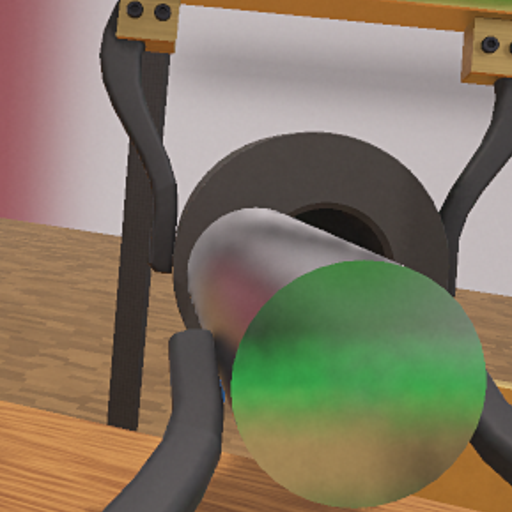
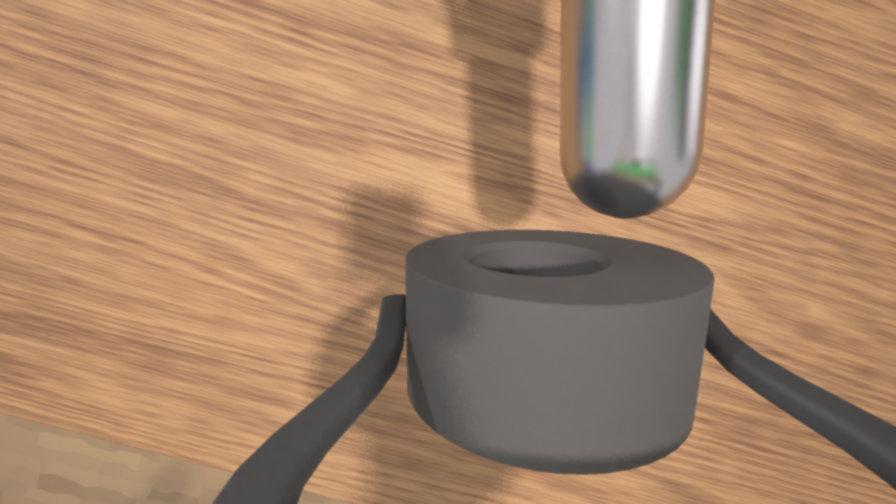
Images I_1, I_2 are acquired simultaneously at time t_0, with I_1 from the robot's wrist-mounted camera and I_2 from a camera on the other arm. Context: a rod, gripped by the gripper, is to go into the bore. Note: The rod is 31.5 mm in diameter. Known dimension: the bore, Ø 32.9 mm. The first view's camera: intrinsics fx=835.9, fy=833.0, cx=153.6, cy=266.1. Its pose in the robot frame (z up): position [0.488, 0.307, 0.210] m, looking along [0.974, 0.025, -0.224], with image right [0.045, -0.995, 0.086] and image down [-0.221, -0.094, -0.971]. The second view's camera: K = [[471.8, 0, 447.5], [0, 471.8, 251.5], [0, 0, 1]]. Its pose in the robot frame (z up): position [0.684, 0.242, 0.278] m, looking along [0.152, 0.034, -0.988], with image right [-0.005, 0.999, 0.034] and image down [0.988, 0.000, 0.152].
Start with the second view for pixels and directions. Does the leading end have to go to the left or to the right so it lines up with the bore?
left

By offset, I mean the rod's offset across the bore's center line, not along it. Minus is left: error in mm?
20.6 mm

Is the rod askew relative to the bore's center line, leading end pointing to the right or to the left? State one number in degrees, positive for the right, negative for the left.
3

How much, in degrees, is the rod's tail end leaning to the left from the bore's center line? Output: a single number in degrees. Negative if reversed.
3

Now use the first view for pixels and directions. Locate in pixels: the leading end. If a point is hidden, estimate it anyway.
(246,266)

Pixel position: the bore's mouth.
(324,271)

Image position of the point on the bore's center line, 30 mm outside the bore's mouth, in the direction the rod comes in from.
(346,290)

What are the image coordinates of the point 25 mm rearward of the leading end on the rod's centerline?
(260,281)

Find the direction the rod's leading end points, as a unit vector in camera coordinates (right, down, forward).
[-0.02, -0.14, 0.99]

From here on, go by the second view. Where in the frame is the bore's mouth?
(535,256)

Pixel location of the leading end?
(625,216)

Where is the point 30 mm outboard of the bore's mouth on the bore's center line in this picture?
(541,132)

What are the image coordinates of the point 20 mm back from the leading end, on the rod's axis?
(628,132)

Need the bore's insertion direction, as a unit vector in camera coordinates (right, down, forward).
[-0.01, 0.97, 0.23]

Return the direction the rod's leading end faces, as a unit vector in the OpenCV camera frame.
[0.05, 0.97, 0.24]

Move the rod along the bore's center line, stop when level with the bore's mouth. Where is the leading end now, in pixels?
(621,257)

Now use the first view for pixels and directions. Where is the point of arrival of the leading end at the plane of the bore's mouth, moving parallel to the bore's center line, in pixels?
(243,260)
